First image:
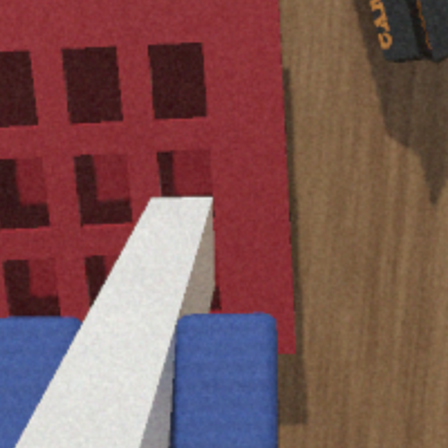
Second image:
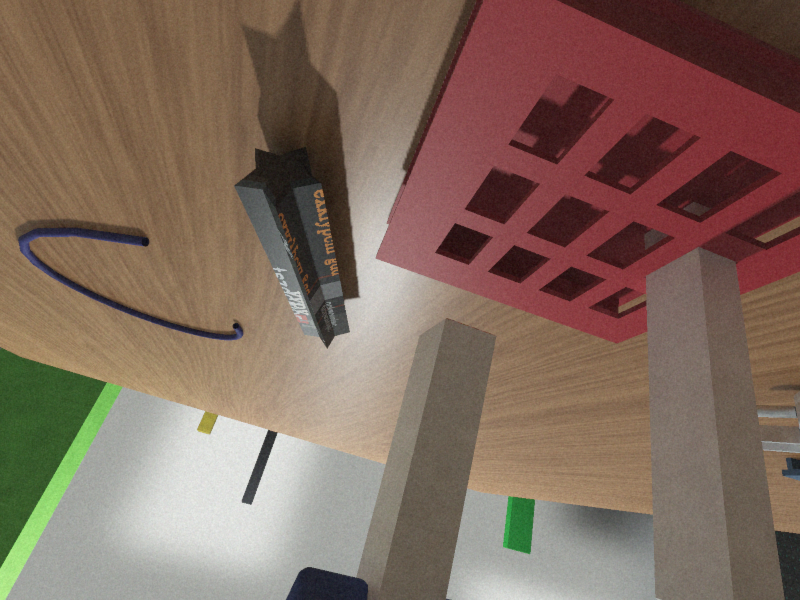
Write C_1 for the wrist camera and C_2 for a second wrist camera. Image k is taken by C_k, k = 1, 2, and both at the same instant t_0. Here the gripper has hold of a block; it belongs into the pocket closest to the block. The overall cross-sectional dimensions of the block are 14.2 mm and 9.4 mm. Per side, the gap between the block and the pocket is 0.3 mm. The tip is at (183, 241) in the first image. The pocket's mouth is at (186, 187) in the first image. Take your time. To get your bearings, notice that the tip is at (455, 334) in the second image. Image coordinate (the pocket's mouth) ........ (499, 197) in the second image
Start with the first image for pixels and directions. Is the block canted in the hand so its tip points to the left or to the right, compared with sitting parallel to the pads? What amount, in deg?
0°
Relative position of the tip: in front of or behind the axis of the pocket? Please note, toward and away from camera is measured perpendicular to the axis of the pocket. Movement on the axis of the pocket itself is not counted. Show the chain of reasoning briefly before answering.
The first image: tip at (183, 241), pocket at (186, 187)
The second image: tip at (455, 334), pocket at (499, 197)
Let g be the gap along the axis, d the offset away from the first image's camera, and s the offset to the right in the first image
s ≈ 2.0 mm
In the first image it looks 8.2 mm out along the axis: 0.35 g + 0.94 d - 0.01 s = 8.2
In the second image it looks 24.9 mm out along the axis: 0.74 g - 0.52 d - 0.42 s = 24.9
Solving: g = 32.4 mm, d = -3.3 mm
=> in front
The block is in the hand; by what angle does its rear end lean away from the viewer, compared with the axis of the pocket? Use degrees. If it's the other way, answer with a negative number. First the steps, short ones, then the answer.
If it were straight, the block would be seen about 24° from end-on
It's seen about 18° from end-on
Its rear end leans 24 - 18 = 6° toward the viewer, so its tip points away from the viewer
=> -6
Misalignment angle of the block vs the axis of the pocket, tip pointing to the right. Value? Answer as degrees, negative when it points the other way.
2
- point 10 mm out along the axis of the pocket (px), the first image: (180, 206)
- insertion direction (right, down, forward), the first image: [-0.04, -0.24, 0.97]
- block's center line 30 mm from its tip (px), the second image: (414, 511)
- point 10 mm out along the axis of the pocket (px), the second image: (493, 235)
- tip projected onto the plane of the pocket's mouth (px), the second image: (481, 200)
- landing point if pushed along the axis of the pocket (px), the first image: (200, 173)
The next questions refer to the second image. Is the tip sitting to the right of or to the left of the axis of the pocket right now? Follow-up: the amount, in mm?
left, 3.6 mm
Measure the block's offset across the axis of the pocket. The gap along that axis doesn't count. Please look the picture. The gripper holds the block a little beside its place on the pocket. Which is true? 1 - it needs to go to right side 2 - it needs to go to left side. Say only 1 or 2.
1
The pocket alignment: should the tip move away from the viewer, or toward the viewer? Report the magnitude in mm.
toward, 1.5 mm
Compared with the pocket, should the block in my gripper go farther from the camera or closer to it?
It should go closer to the camera.
